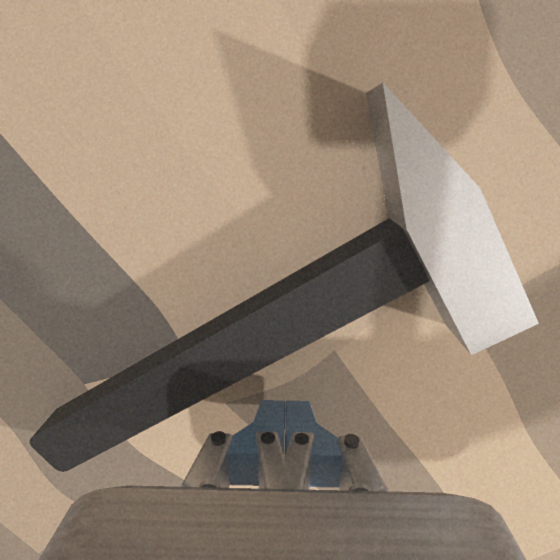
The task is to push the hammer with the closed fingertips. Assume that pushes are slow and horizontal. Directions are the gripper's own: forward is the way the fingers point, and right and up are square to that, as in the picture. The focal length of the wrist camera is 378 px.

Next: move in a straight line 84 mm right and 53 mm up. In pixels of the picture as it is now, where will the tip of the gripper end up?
(556, 280)

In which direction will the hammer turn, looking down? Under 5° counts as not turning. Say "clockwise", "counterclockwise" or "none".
counterclockwise
